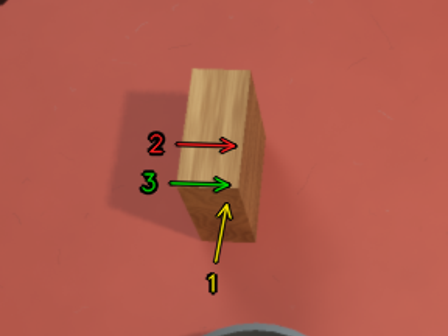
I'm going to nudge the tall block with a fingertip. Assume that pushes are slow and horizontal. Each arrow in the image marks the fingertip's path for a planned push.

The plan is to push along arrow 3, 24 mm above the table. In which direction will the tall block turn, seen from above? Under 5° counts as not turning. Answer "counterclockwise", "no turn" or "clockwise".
counterclockwise
